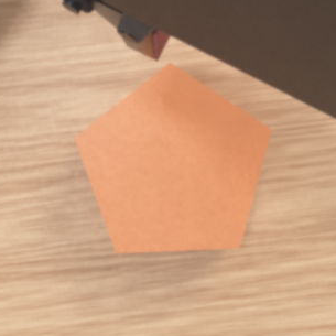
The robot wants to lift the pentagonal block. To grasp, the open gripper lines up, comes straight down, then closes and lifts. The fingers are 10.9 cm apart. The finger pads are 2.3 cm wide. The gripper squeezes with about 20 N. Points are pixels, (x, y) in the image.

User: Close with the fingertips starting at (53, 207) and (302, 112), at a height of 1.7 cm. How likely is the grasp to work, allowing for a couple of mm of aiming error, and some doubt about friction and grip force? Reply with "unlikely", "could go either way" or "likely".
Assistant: could go either way
